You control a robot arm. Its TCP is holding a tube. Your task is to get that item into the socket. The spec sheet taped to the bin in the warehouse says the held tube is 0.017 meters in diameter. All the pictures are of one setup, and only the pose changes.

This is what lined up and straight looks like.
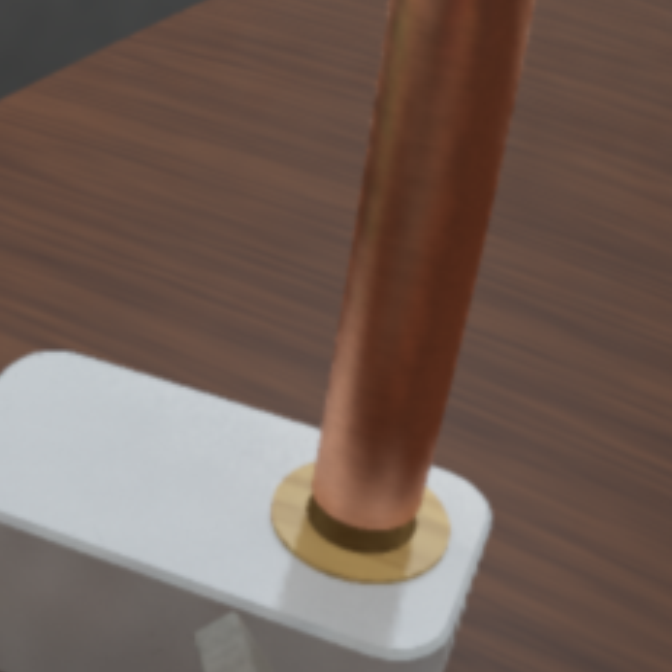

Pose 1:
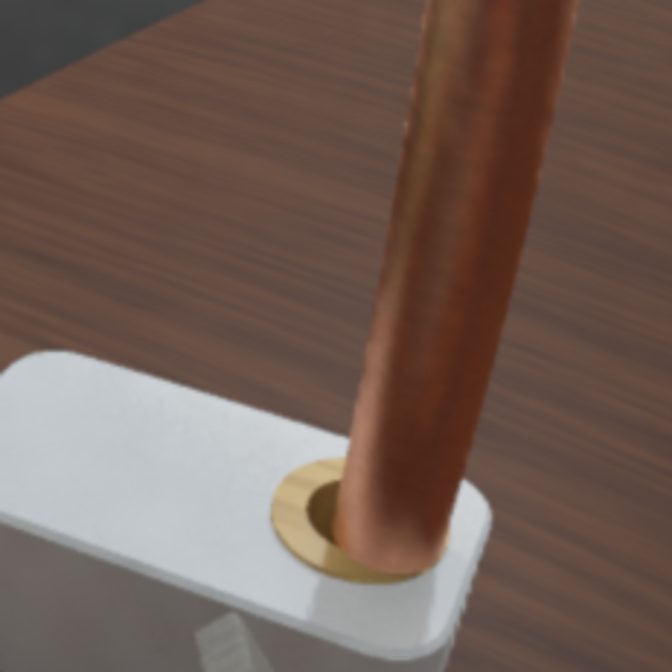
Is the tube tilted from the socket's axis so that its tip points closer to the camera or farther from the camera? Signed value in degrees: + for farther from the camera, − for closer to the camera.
0
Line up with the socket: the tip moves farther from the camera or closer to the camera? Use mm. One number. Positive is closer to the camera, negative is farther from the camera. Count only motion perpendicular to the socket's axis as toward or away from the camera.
-5.6
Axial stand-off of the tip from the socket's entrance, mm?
2.5 mm

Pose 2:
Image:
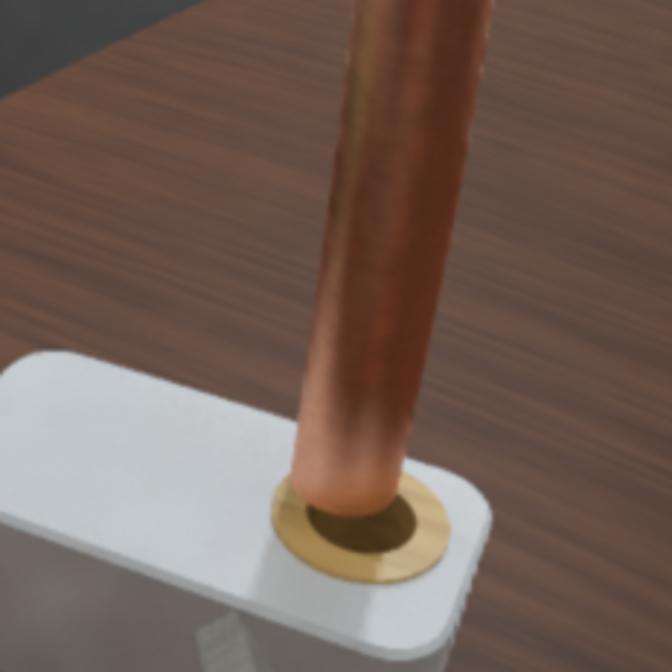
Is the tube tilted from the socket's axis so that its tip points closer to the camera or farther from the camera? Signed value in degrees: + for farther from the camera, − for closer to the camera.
-1
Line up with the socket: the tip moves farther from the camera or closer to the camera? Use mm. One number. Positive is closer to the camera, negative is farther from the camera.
4.5
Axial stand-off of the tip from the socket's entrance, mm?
2.4 mm
